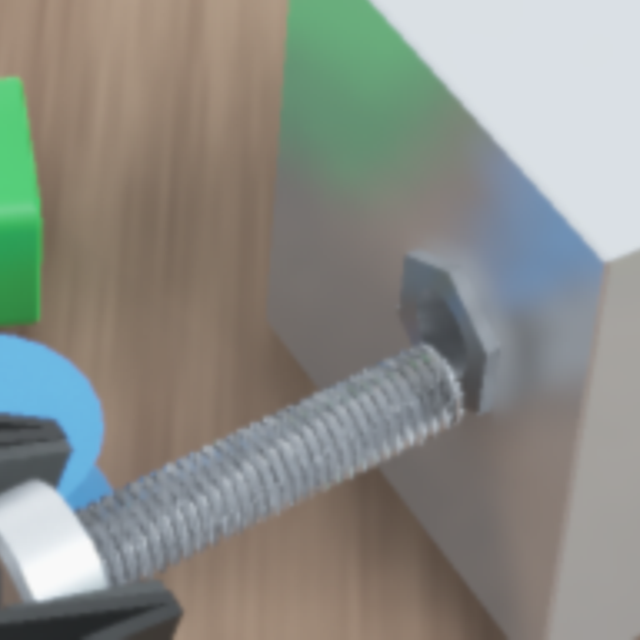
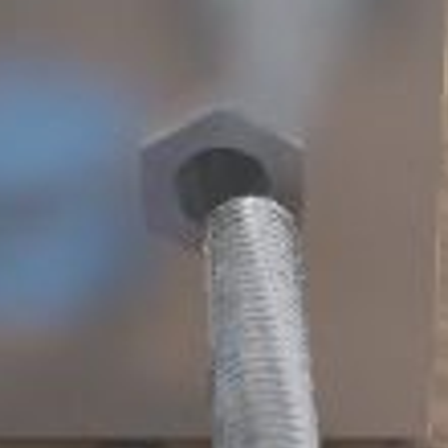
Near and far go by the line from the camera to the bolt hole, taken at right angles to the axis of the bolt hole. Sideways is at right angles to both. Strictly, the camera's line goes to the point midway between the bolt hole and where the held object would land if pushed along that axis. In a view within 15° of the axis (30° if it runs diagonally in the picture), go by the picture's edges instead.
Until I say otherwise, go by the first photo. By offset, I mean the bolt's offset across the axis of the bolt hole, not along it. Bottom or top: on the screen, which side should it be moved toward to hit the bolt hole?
top
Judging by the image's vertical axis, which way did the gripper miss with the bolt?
Down
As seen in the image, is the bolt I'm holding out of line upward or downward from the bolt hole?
downward
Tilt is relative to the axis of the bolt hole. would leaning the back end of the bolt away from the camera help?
yes
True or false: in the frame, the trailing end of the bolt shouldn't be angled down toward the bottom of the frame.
True
